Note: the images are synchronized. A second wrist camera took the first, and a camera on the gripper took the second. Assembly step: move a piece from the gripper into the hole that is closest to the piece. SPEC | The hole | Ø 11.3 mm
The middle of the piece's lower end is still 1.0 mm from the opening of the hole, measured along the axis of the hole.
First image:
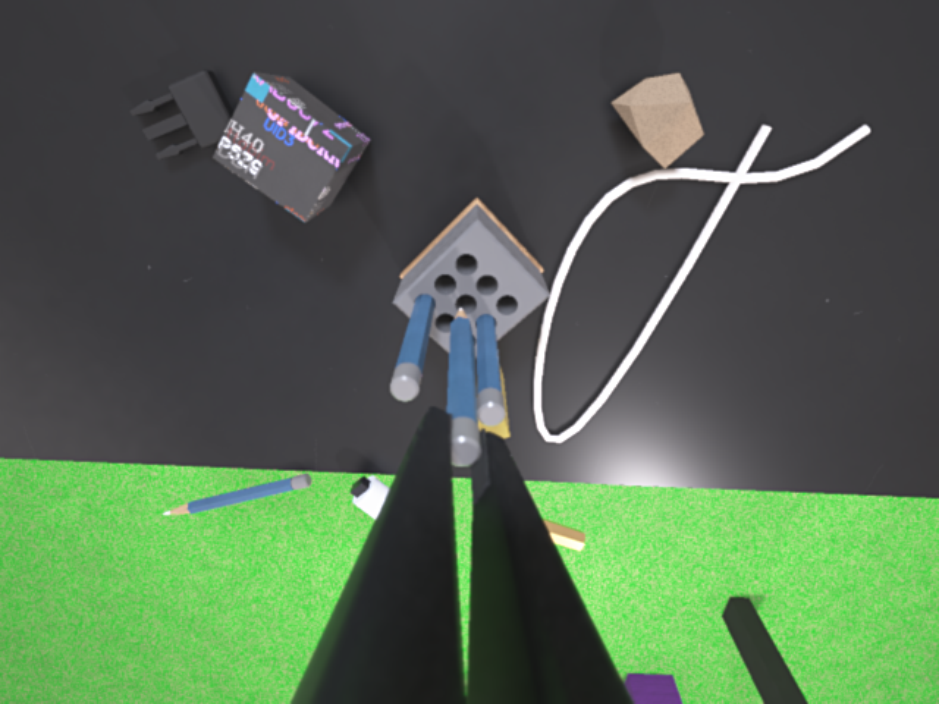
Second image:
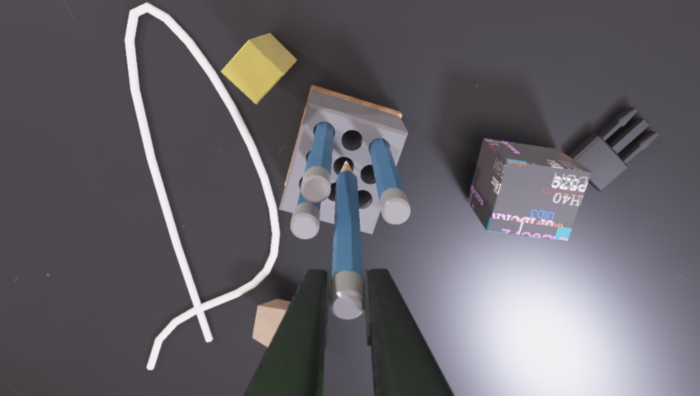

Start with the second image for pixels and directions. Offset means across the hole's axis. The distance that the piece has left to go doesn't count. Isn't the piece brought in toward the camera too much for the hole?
Yes
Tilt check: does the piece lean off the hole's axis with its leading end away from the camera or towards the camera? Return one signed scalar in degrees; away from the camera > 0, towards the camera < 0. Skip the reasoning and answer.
-2.7
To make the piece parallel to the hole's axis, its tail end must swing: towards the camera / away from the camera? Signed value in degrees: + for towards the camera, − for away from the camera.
2.7
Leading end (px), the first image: (461, 308)
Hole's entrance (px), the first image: (466, 304)
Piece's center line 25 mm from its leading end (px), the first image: (461, 326)
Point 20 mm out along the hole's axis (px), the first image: (465, 319)
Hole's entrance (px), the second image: (343, 166)
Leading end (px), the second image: (346, 162)
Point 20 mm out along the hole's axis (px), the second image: (343, 179)
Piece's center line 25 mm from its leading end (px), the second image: (346, 179)
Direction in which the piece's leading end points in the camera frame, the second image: [-0.02, -0.42, 0.91]
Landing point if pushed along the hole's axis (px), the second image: (346, 161)
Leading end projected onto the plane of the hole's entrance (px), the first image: (461, 307)
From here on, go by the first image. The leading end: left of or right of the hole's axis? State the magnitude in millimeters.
2 mm left
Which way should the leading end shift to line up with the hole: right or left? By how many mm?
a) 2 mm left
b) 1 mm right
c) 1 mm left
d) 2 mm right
d
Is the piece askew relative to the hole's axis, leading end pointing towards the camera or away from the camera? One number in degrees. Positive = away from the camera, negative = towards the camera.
2.3
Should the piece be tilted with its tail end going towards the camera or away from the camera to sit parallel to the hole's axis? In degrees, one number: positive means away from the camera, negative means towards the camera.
2.3
